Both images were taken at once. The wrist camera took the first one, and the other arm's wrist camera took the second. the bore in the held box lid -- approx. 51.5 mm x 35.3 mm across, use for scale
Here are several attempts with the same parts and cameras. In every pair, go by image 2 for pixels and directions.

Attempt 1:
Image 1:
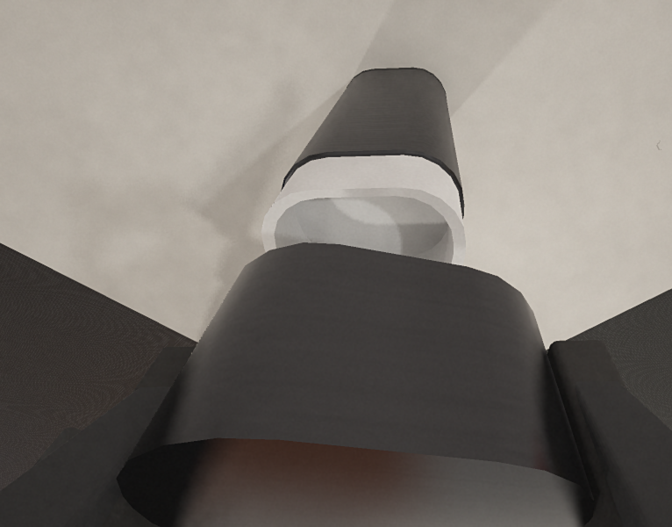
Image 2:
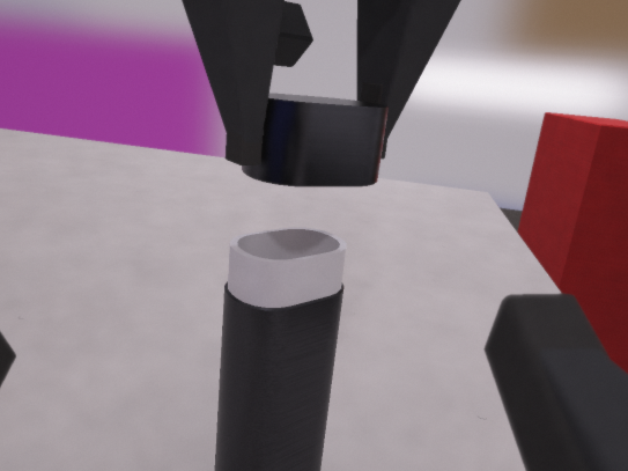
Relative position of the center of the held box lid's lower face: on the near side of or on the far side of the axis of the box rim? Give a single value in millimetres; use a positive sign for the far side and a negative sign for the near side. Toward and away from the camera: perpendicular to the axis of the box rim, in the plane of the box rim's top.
5

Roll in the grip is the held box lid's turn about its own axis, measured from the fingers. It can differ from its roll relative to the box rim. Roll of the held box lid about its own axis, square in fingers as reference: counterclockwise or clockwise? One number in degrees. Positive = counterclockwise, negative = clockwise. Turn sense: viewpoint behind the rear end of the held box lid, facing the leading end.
-14

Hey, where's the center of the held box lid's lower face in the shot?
x=310, y=174

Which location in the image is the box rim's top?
x=289, y=242

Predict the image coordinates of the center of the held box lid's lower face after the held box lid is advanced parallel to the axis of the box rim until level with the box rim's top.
x=303, y=240

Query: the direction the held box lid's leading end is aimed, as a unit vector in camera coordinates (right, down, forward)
[-0.10, 0.96, 0.28]

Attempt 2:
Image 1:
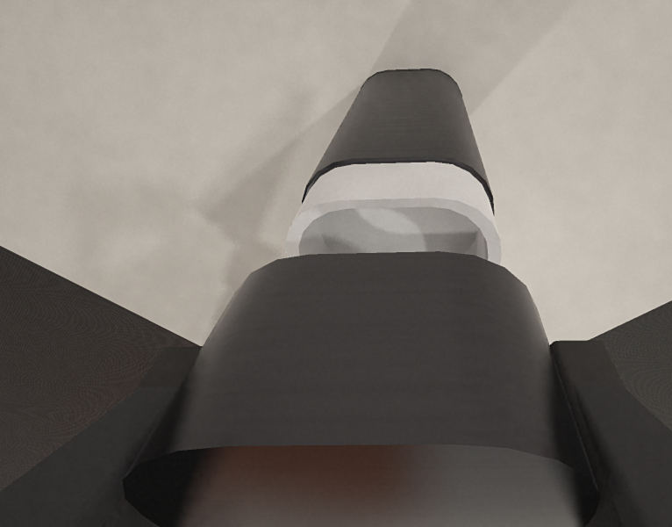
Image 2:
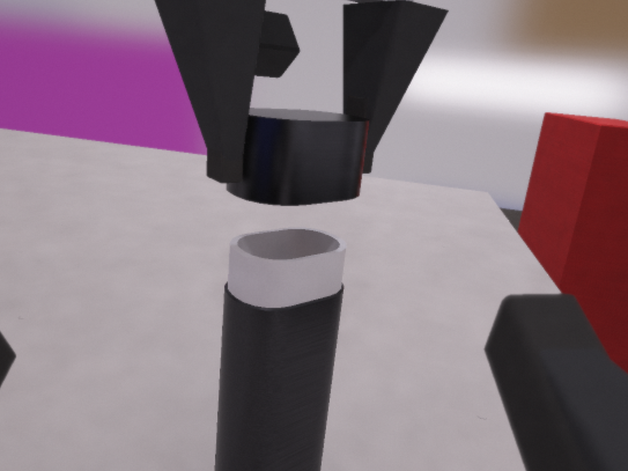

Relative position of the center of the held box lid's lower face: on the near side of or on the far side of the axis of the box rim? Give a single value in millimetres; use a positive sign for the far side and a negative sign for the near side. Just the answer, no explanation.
0

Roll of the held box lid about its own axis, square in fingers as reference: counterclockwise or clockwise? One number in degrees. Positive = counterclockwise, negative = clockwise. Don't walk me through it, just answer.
0

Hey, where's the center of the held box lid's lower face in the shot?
x=294, y=190

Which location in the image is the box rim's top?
x=289, y=242

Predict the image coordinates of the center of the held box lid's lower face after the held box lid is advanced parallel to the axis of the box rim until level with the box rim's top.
x=289, y=242

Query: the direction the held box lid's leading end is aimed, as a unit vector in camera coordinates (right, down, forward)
[-0.09, 0.96, 0.27]

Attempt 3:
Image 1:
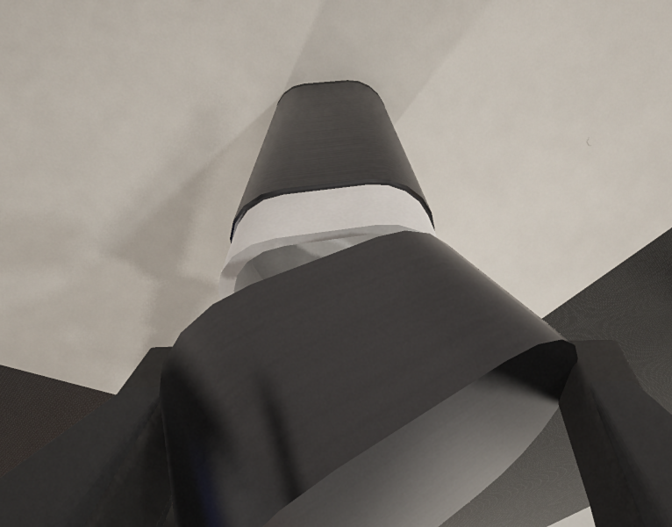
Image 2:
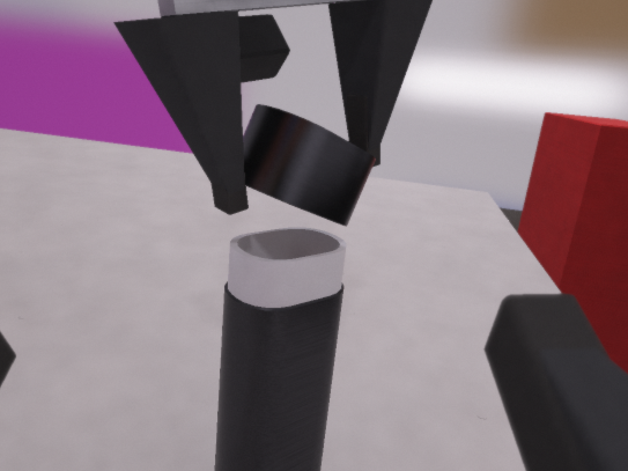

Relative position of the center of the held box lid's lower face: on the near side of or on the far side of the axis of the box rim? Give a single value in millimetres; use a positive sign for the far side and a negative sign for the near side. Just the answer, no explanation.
2

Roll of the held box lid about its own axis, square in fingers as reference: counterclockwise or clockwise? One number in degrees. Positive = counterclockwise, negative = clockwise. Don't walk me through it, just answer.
0

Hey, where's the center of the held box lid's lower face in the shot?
x=288, y=202

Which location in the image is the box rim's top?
x=289, y=242

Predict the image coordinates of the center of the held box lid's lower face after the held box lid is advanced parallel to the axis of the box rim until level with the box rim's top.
x=284, y=240

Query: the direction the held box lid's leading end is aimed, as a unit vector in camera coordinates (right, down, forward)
[-0.39, 0.92, 0.04]

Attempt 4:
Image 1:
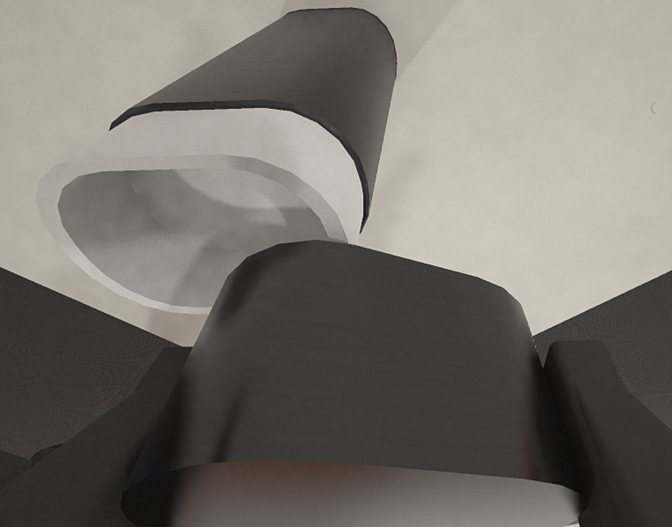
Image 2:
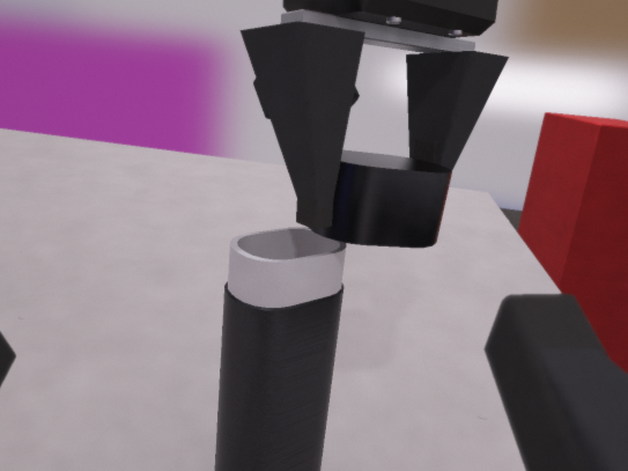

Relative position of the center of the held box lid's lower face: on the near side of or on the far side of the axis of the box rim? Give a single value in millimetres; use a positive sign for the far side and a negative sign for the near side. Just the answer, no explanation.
8

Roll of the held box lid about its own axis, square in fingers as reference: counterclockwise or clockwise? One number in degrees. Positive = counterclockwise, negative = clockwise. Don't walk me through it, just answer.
-23

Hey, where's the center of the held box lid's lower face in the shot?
x=370, y=230

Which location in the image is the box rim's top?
x=289, y=242

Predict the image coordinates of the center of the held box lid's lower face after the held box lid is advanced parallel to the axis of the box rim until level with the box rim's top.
x=368, y=245

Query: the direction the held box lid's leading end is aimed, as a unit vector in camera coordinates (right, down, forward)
[-0.13, 0.96, 0.25]
